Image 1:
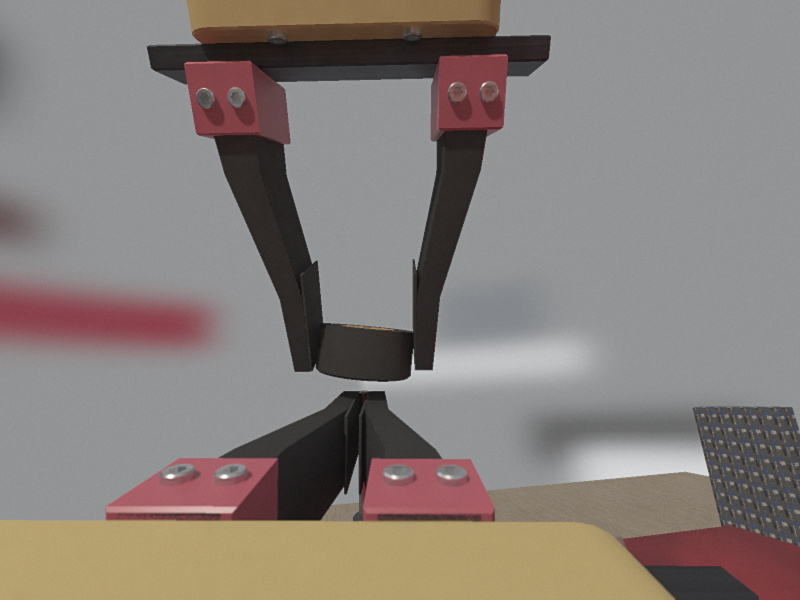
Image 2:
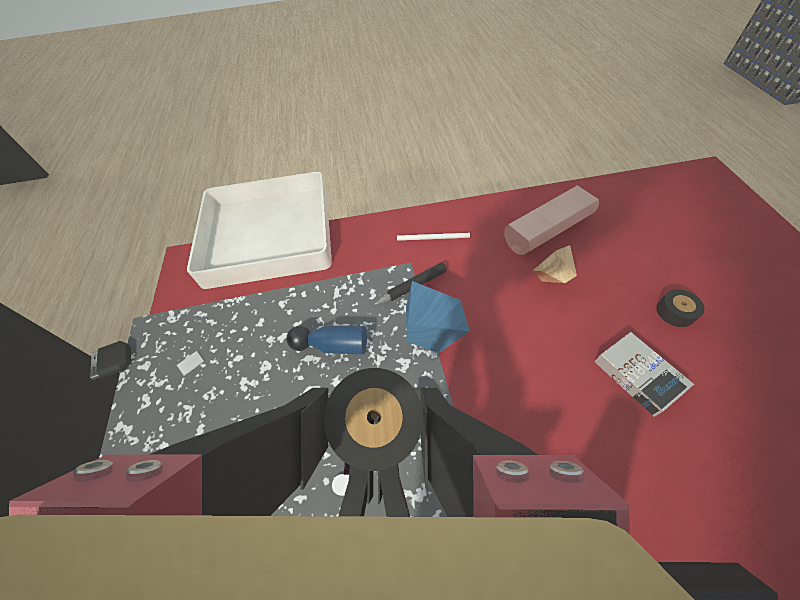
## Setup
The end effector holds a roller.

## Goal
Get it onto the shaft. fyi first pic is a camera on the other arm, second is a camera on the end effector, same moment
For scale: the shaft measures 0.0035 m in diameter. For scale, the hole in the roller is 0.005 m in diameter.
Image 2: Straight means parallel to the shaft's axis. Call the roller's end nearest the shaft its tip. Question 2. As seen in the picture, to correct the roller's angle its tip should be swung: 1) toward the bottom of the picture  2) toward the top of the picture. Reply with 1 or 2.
2

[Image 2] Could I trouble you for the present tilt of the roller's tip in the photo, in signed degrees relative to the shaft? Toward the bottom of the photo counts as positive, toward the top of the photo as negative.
+3°

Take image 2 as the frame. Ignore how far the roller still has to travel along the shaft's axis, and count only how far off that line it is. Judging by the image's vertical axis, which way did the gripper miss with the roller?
Down

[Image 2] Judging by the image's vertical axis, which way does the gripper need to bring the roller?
Up

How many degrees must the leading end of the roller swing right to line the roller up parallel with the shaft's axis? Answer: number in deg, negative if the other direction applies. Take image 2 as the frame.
5
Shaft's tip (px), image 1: (363, 391)
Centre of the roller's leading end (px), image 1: (363, 372)
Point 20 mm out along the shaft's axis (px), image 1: (364, 336)
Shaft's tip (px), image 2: (374, 415)
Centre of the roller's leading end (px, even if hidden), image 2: (373, 420)
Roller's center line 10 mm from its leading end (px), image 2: (373, 418)
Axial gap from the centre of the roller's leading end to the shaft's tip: 7.1 mm
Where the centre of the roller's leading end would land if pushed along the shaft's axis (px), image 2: (374, 420)
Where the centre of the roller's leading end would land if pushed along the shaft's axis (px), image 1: (363, 392)
